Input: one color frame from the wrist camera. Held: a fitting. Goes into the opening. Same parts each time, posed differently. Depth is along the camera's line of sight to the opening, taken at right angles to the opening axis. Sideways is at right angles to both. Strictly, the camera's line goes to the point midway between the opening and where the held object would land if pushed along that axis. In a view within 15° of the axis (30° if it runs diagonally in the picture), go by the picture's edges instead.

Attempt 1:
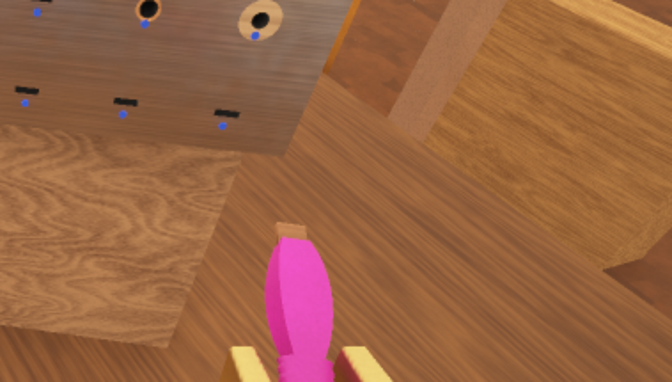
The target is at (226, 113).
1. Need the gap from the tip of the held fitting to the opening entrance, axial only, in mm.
65.1 mm

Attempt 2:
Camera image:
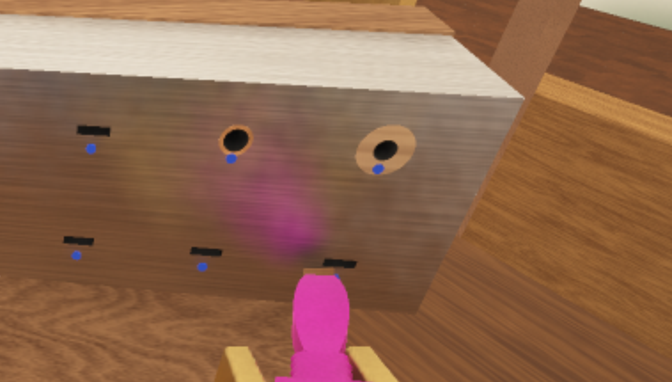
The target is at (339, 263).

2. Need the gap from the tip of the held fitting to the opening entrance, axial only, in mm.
0.7 mm

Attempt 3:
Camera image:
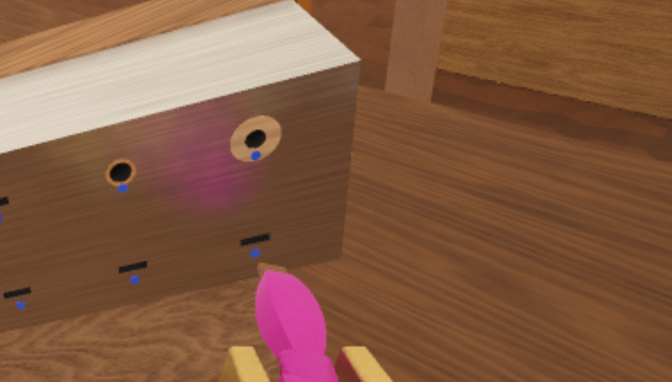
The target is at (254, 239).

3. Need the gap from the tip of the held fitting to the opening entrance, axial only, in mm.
10.8 mm

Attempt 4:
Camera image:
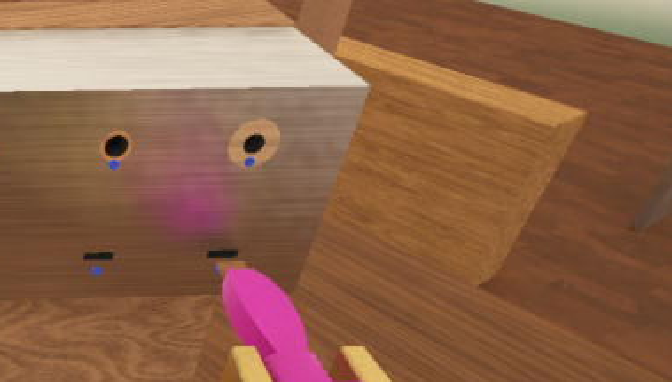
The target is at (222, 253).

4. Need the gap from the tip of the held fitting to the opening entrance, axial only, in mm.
3.9 mm

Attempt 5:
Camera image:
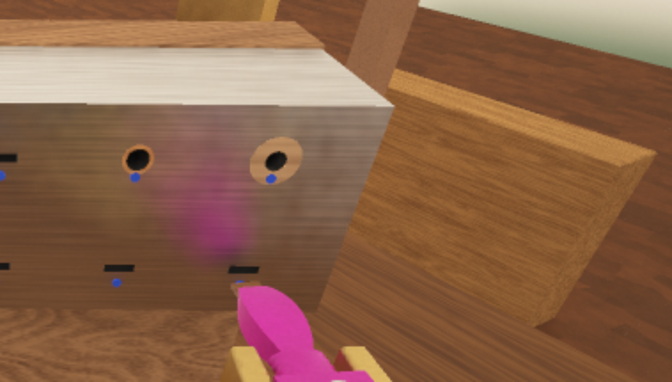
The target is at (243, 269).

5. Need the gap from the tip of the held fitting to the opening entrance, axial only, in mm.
2.8 mm

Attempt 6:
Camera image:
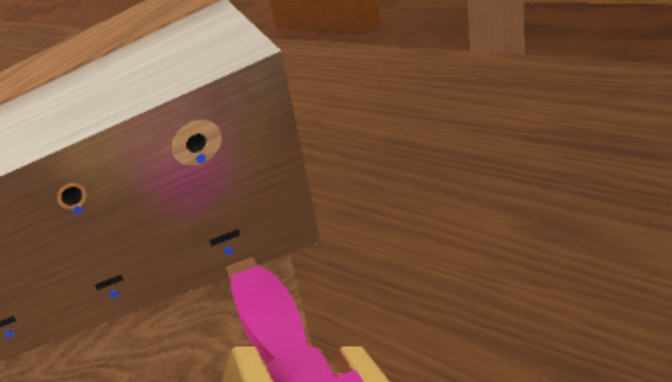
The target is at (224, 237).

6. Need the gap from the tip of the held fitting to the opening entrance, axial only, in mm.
11.2 mm

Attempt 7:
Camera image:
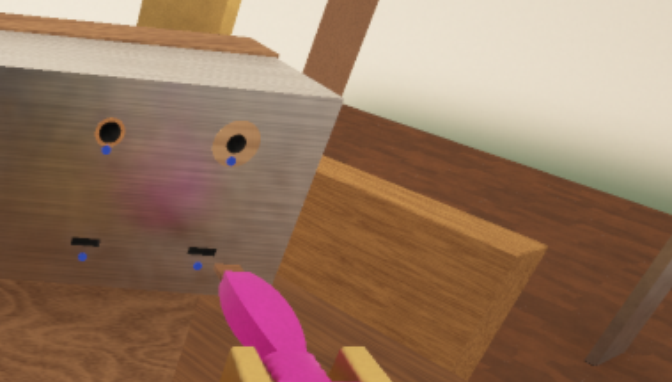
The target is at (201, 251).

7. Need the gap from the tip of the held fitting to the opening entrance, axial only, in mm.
12.6 mm

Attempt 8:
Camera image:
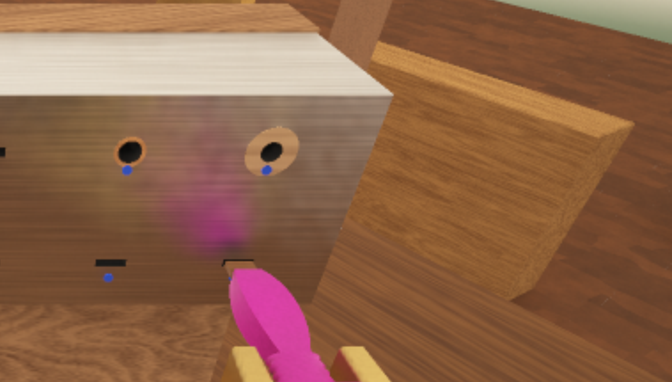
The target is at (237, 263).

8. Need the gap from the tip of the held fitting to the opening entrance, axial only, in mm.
0.2 mm
